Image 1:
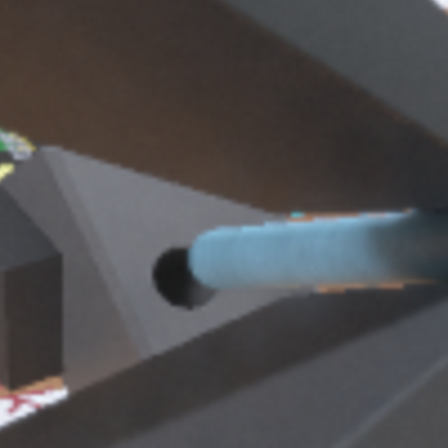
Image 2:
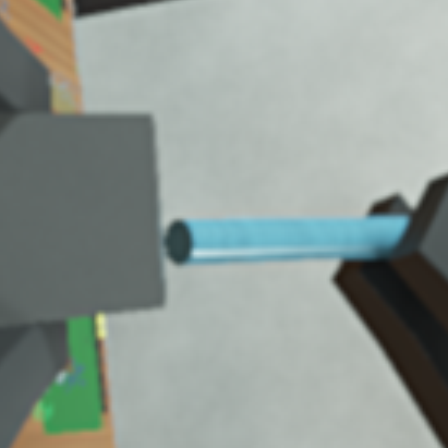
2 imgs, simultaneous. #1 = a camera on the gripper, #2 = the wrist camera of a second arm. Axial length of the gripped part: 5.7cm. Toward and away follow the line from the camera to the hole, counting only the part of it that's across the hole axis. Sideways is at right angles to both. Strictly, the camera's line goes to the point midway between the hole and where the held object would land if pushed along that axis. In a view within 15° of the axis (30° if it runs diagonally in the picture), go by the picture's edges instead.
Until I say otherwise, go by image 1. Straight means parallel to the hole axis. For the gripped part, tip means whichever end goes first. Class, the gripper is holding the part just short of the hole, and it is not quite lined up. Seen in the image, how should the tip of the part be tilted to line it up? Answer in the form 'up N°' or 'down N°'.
down 9°
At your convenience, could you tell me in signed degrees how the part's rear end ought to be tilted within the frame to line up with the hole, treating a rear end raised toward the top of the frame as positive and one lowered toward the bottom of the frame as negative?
+9°
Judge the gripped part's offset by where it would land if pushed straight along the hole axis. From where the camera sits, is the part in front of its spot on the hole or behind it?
in front
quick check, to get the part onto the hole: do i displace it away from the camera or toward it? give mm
away from the camera, 0.9 mm
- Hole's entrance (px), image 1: (186, 278)
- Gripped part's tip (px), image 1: (220, 259)
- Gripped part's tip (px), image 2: (178, 242)
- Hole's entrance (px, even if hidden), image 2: (98, 240)
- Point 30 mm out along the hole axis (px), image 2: (289, 227)
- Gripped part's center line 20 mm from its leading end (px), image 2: (285, 239)
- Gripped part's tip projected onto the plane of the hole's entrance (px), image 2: (99, 248)
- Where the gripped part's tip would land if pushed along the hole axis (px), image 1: (178, 279)
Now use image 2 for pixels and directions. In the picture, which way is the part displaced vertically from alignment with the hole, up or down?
Down
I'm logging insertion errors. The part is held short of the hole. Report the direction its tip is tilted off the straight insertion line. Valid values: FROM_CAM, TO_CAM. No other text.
TO_CAM
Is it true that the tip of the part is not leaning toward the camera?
No
